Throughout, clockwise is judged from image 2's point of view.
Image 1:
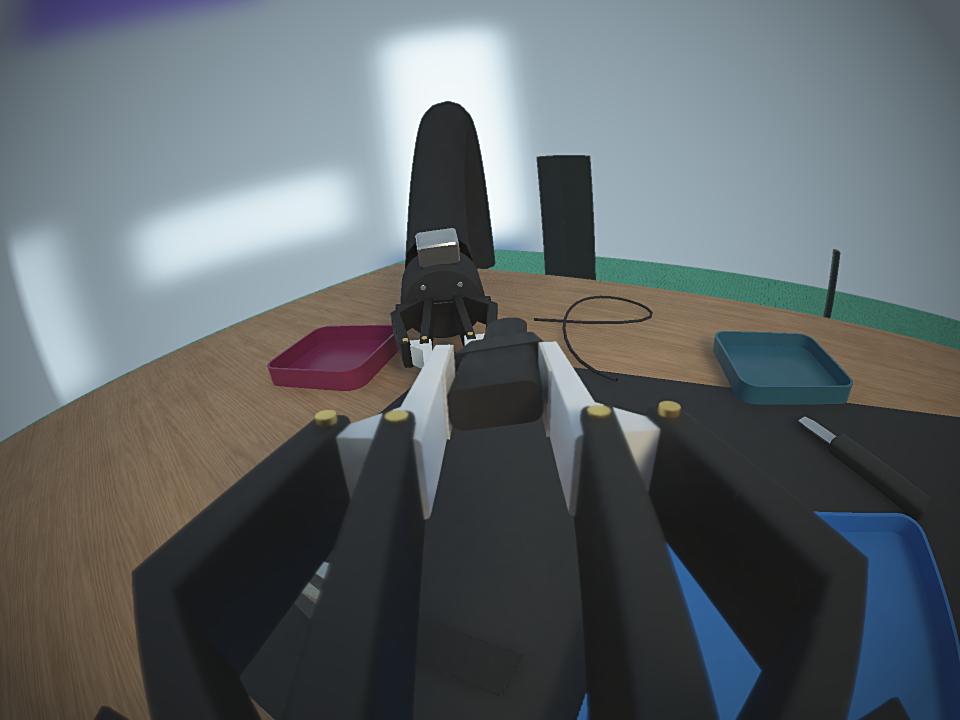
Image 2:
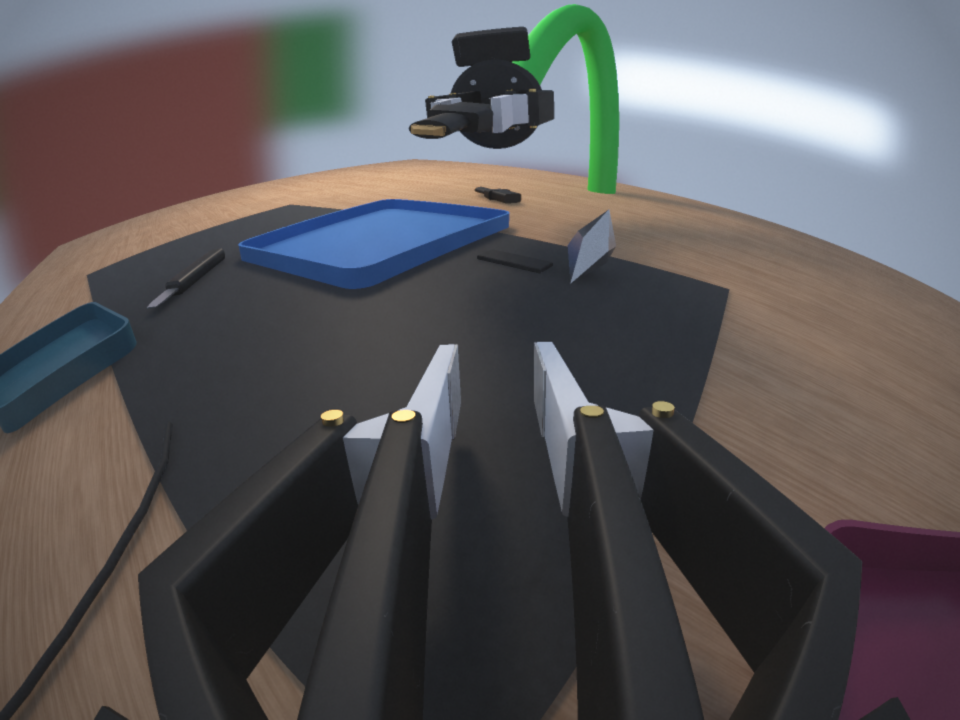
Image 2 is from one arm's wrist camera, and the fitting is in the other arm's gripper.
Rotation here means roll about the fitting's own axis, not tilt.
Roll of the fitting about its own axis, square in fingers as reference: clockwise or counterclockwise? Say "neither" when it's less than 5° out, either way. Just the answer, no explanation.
clockwise
